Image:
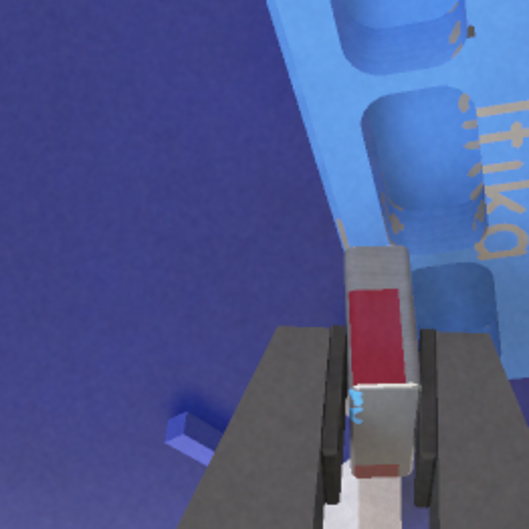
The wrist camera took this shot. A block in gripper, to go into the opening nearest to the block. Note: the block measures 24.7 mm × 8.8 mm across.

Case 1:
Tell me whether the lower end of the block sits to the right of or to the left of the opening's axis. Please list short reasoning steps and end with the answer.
Leading end at (375, 301), opening at (428, 179)
Gap along the axis ≈ 20.9 mm
Pushed straight in, it lands at (374, 201)
Its miss has a component of 54.3 px left
Scale that way ≈ 6.35 px/mm
Offset = 54.3 / 6.35 = 8.6 mm
Answer: left

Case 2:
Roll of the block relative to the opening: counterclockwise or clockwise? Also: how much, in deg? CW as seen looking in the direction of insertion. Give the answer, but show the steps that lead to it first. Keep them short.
Across its leading end, its midline runs from (348, 302) to (402, 300)
Matched to the opening, that would run from (348, 305) to (401, 297)
So it's rolled about 11° clockwise
Answer: 11° clockwise

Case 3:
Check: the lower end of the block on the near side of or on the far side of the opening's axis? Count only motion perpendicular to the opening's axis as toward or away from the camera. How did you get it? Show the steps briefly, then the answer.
Leading end at (375, 301), opening at (428, 179)
Gap along the axis ≈ 20.9 mm
Pushed straight in, it lands at (374, 201)
Its miss has a component of 19.7 px to the far side
Scale that way ≈ 4.85 px/mm
Offset = 19.7 / 4.85 = 4.1 mm
Answer: far side

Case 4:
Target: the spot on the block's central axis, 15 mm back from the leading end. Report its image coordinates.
(380, 387)

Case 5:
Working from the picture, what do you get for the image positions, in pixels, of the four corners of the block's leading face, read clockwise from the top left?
(347, 246), (406, 245), (398, 347), (349, 349)

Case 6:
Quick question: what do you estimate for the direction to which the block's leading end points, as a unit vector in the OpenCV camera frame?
[-0.05, -0.86, 0.51]

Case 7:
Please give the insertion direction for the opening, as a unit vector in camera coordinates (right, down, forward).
[0.00, -0.84, 0.55]

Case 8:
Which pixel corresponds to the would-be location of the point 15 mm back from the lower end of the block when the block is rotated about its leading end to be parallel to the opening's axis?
(375, 385)
